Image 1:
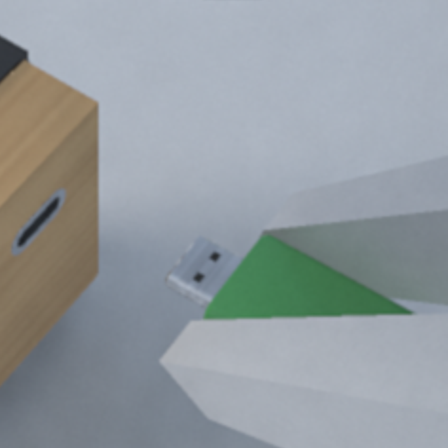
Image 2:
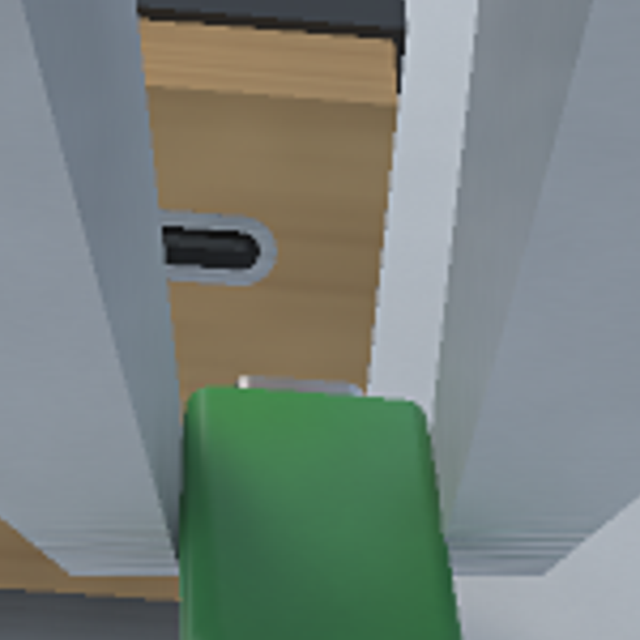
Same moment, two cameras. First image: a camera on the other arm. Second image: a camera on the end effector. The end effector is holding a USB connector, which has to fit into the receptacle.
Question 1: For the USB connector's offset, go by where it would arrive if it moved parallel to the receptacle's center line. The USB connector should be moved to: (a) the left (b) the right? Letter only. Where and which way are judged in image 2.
a
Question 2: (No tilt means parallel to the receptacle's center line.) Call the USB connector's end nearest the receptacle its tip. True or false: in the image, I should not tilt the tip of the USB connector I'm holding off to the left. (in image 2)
True
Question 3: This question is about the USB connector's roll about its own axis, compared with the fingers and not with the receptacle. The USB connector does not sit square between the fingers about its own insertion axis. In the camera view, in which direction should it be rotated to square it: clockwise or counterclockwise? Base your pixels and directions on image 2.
Counterclockwise
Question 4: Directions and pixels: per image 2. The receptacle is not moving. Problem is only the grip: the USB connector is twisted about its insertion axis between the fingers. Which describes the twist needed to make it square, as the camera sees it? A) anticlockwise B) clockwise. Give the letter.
A
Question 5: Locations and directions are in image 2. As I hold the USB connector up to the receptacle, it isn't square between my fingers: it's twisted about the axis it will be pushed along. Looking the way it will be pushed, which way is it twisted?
Clockwise
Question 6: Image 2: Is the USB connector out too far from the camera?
Yes
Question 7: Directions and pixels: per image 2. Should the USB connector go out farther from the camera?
No
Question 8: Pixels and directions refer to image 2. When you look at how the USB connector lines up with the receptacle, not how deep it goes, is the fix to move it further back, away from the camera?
No
